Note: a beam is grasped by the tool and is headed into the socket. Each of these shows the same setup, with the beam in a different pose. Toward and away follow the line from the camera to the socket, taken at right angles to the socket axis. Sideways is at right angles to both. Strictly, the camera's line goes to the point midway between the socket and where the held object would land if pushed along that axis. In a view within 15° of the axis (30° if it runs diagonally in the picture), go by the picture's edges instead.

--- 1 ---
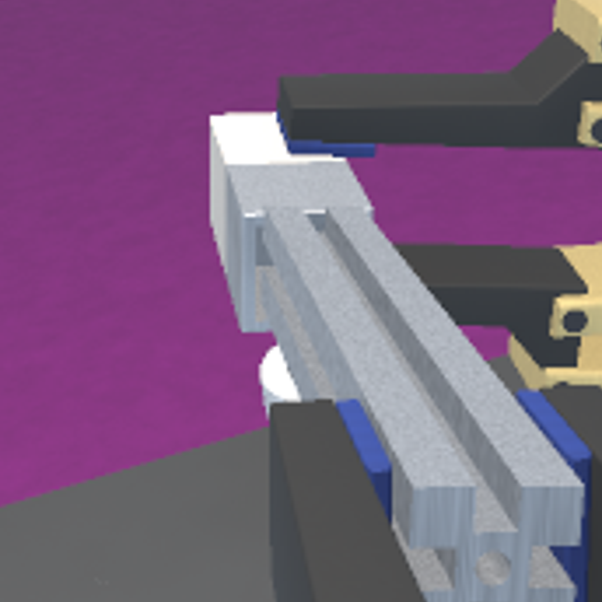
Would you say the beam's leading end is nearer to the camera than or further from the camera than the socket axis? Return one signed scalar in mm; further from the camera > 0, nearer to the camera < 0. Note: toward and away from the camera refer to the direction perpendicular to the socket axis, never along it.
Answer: -3.6
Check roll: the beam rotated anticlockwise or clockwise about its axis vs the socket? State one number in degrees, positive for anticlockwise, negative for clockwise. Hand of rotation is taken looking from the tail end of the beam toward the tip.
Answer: -3
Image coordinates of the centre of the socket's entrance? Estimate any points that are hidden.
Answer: [307, 271]

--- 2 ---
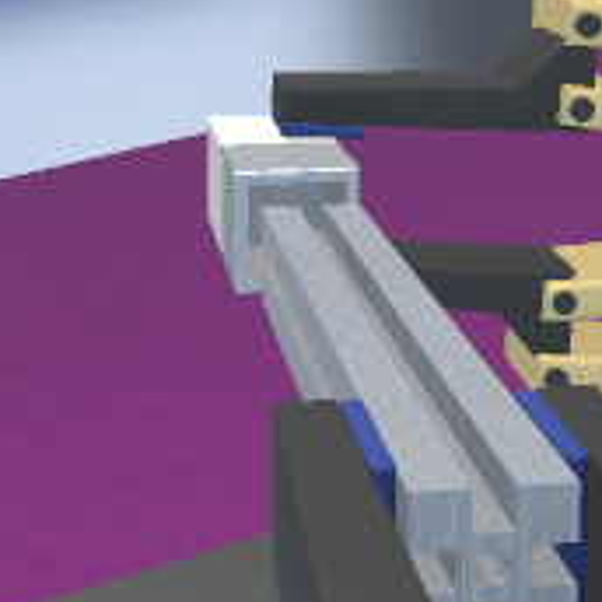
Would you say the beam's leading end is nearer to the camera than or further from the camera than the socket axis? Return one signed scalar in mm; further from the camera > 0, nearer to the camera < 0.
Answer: 0.0
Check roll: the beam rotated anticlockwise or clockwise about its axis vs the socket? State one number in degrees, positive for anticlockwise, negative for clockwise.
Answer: 0
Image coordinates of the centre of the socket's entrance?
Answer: [297, 231]

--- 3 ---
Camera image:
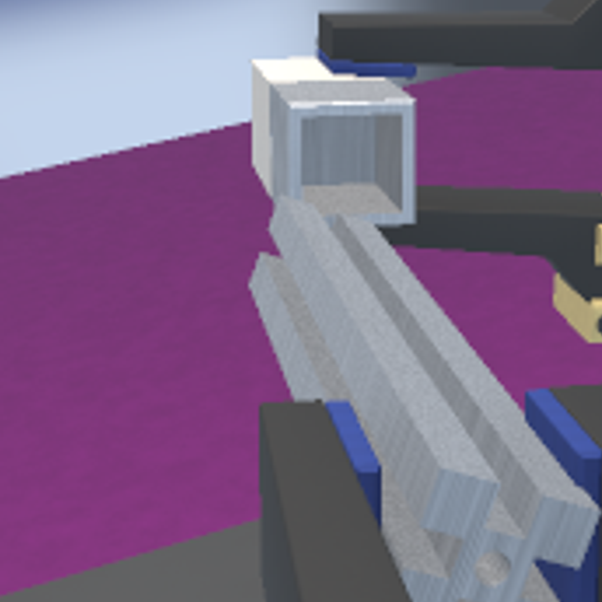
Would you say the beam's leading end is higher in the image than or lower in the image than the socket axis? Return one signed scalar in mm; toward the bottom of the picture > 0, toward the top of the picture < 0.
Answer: +11.9
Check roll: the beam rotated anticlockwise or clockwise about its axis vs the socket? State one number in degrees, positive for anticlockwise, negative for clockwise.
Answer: -19
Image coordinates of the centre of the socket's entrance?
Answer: [352, 165]

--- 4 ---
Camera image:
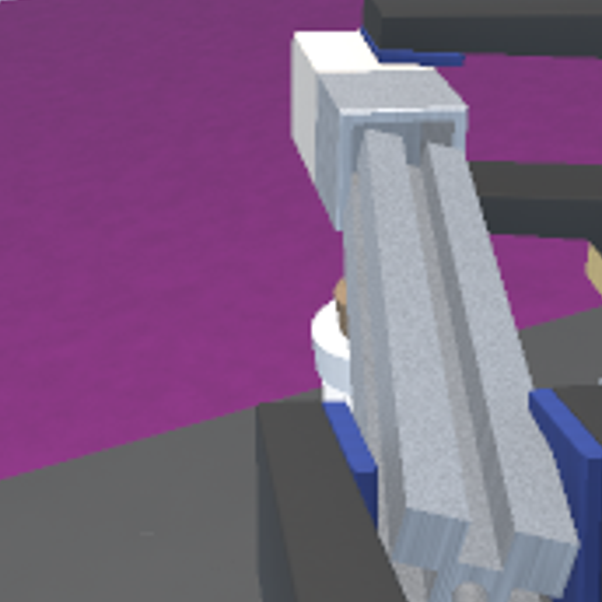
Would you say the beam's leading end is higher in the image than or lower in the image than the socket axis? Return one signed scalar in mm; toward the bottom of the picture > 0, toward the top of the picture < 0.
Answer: -0.9
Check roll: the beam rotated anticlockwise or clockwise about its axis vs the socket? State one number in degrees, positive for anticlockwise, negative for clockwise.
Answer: -12
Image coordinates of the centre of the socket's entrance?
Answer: [401, 170]

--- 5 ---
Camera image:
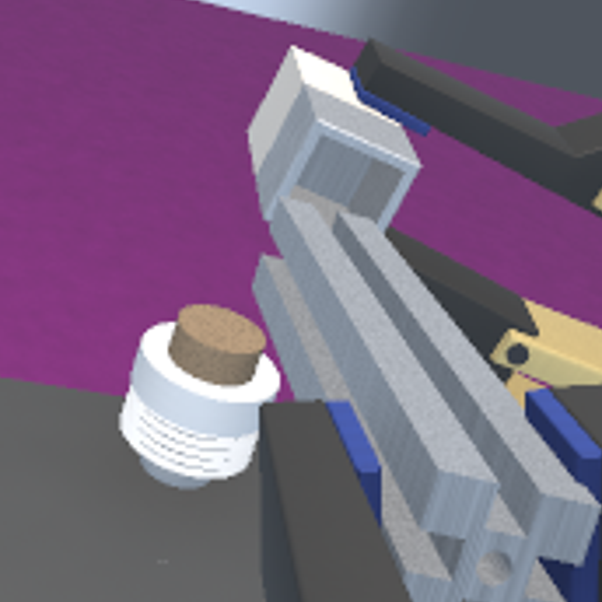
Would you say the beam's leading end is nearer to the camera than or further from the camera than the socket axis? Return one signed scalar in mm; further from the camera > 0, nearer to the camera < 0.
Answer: -2.6
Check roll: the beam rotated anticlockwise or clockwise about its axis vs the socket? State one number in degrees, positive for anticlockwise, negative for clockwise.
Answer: +9
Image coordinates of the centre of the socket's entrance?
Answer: [342, 193]

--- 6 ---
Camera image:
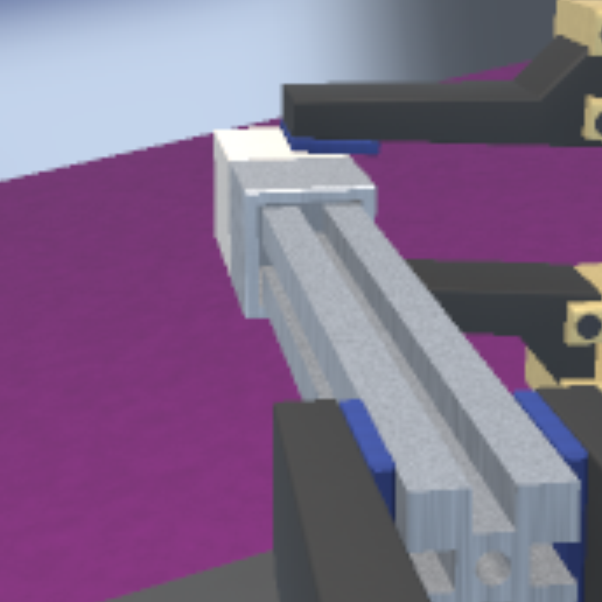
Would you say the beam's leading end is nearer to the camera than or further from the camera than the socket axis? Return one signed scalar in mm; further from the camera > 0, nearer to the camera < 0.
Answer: 0.0
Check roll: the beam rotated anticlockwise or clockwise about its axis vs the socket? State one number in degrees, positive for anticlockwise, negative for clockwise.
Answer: 0
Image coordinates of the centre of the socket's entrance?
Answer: [310, 253]

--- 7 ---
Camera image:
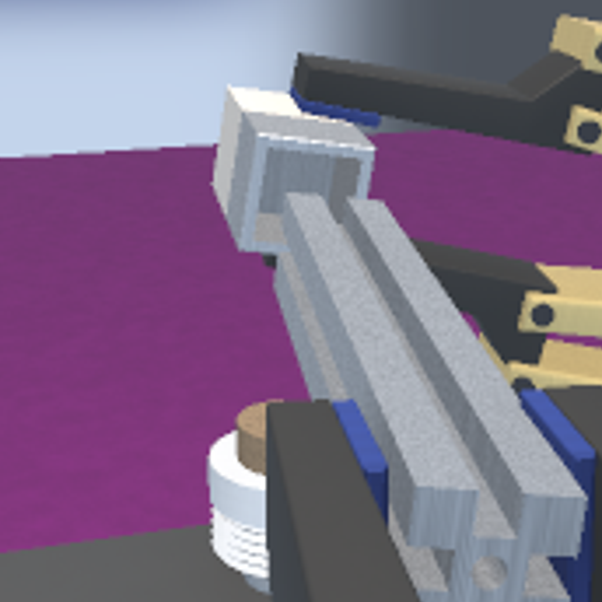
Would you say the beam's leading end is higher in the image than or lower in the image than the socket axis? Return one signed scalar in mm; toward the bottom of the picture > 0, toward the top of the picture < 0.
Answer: +1.6
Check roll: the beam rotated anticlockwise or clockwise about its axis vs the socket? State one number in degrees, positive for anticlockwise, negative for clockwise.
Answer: +2
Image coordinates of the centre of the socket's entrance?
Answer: [307, 199]
